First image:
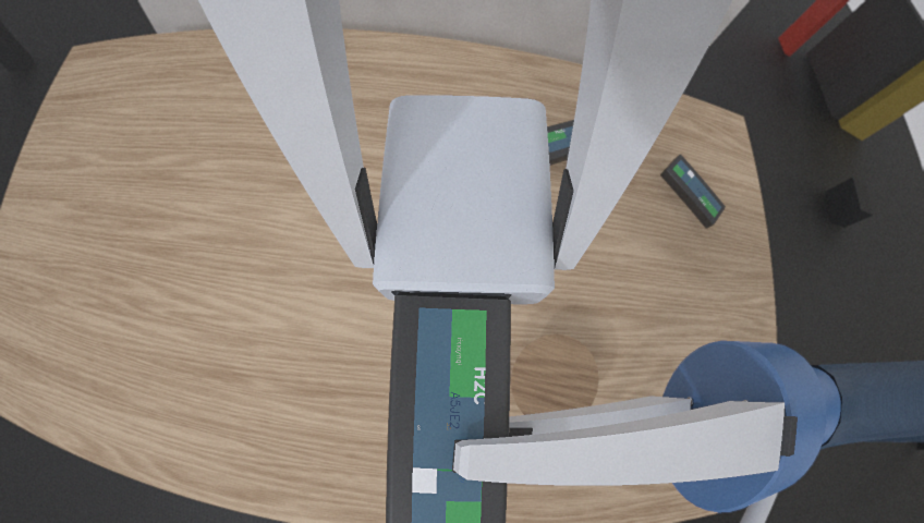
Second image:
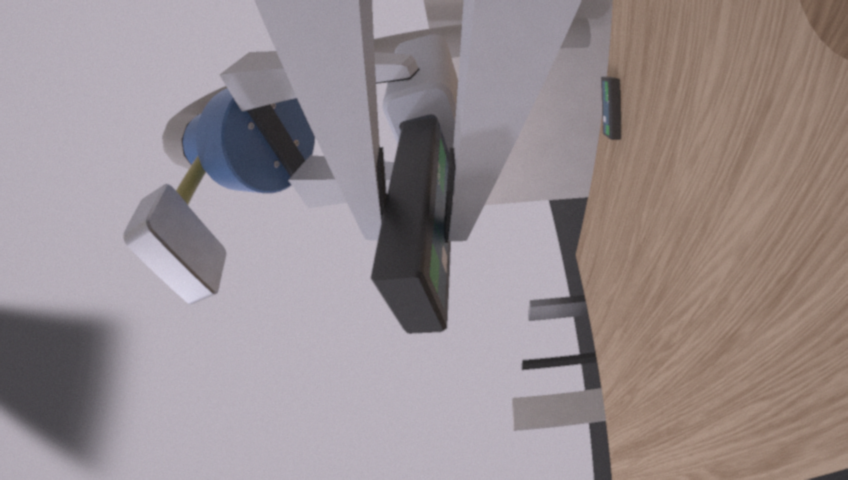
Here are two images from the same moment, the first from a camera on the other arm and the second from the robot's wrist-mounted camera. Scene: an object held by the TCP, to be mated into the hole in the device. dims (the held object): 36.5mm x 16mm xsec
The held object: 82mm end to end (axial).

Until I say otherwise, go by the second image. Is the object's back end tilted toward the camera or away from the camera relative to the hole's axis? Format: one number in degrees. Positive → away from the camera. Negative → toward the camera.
1

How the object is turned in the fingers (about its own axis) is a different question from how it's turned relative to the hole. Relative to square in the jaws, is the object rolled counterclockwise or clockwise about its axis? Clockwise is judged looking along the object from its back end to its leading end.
counterclockwise

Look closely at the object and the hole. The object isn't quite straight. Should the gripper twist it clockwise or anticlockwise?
anticlockwise

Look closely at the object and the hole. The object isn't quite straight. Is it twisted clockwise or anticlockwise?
clockwise

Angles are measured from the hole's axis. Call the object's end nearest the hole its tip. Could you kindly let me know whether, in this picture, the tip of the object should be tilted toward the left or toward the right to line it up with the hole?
The tip should be tilted toward the left.

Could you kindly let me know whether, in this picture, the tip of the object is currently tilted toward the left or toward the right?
The tip is tilted toward the right.
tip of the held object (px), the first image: (452, 298)
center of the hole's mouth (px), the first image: (451, 296)
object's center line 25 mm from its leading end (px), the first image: (449, 375)
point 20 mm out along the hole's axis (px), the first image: (449, 358)
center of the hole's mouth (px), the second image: (428, 151)
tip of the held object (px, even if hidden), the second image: (428, 151)
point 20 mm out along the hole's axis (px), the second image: (428, 179)
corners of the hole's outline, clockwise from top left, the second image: (397, 122), (435, 112), (457, 178), (423, 185)
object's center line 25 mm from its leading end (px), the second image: (424, 188)
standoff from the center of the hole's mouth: 1 mm
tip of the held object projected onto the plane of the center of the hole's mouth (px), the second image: (428, 150)
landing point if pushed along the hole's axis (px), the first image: (452, 296)

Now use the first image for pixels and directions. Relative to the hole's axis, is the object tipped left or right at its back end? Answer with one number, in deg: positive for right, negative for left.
0

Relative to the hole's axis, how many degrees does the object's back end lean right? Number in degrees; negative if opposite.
0
